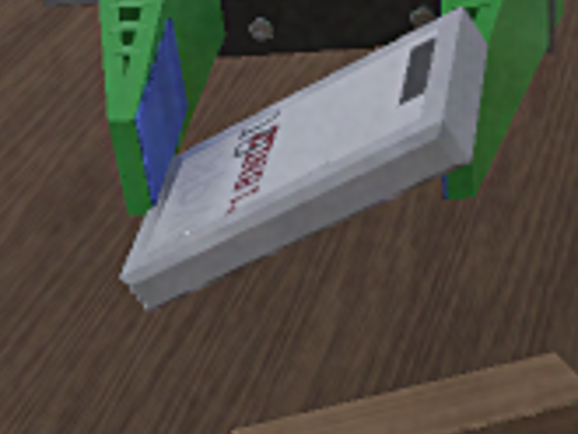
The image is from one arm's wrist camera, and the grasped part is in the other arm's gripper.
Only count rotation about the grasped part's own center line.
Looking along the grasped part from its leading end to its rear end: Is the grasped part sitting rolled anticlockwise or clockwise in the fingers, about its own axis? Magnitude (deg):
28° anticlockwise

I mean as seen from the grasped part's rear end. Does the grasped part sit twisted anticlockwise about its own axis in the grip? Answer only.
no

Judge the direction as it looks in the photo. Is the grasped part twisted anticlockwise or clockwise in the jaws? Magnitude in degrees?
28° anticlockwise

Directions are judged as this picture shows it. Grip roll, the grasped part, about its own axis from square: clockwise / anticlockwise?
anticlockwise
